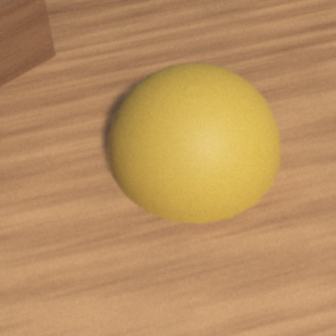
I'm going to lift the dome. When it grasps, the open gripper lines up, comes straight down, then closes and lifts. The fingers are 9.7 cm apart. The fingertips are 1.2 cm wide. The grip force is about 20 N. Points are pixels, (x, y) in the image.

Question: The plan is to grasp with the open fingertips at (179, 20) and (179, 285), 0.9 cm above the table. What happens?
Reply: It's held firmly, and lifts cleanly.
